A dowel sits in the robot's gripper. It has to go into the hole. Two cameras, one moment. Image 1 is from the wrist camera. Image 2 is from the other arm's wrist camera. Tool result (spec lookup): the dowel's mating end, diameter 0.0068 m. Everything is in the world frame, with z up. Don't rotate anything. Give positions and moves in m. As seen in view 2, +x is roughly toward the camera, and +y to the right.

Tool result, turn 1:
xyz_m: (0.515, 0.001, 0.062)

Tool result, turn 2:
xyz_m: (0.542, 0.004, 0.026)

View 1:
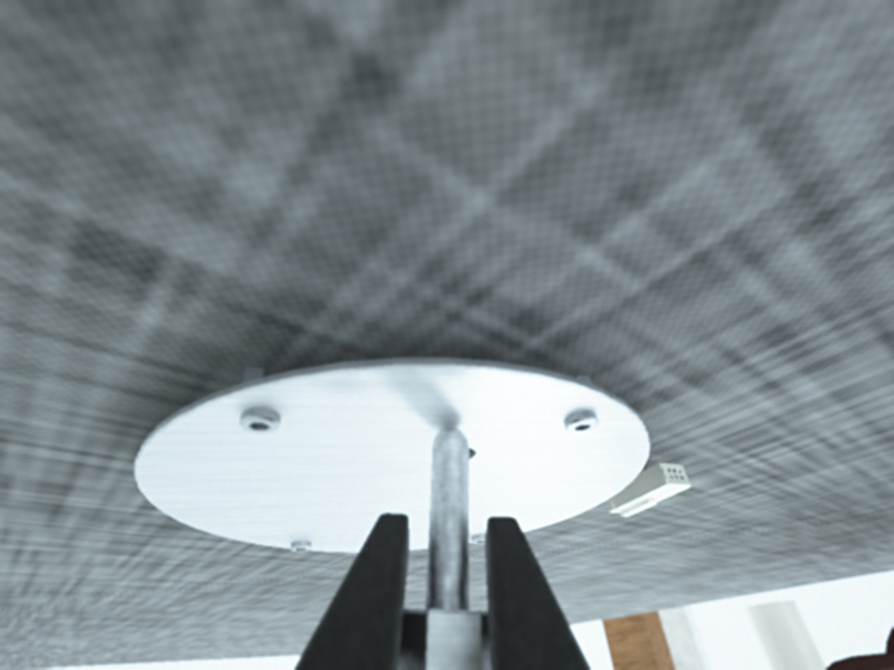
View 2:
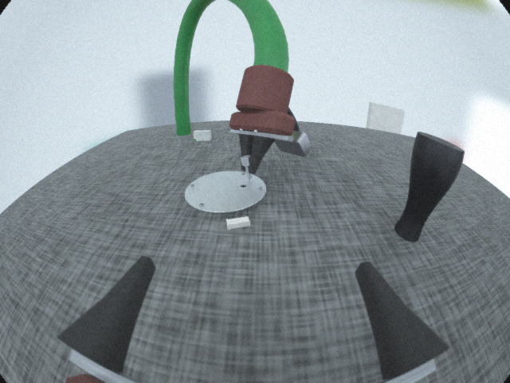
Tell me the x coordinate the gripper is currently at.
0.542
